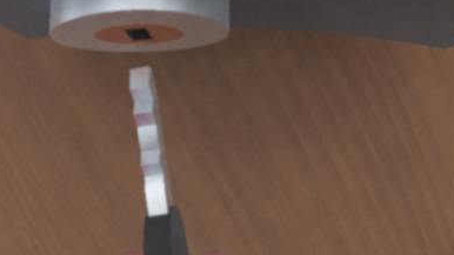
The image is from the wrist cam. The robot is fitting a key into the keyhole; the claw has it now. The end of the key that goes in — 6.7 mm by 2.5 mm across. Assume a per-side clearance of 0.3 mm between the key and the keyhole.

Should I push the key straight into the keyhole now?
Not yet. Swing the key's back end 8° left, pivoting on its tip. Move the key 2.7 mm farther from the camera. Then guide it straight in.
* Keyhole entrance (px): (139, 34)
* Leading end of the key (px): (140, 68)
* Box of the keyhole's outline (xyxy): [123, 27, 153, 40]
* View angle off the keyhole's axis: 76°
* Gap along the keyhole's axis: 5.5 mm
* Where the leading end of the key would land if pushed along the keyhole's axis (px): (141, 30)
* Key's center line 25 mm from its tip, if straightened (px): (143, 249)
